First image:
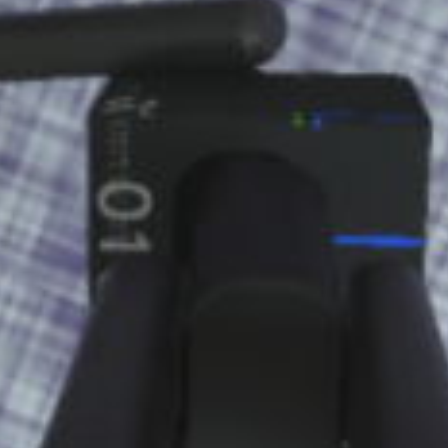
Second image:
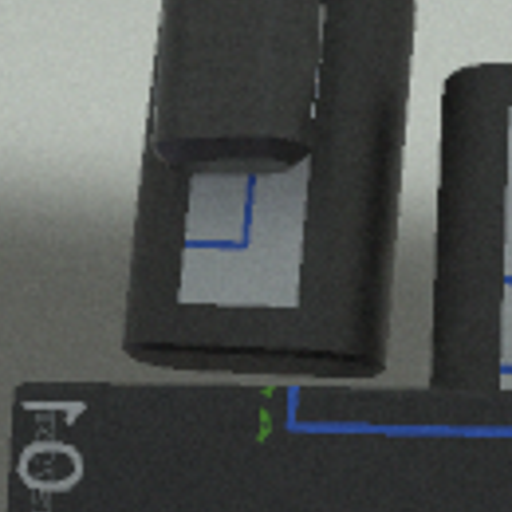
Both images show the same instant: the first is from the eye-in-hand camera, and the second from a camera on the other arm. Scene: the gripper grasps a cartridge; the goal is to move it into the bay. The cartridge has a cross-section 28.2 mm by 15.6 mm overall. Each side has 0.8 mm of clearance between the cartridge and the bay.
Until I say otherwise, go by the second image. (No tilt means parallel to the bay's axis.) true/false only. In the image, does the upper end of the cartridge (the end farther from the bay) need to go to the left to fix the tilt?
true
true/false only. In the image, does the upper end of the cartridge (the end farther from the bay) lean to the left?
false
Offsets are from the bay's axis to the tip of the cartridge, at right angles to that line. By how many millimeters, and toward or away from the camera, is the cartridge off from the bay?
2.7 mm away from the camera.
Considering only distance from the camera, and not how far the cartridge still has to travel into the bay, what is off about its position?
It is too far from the camera
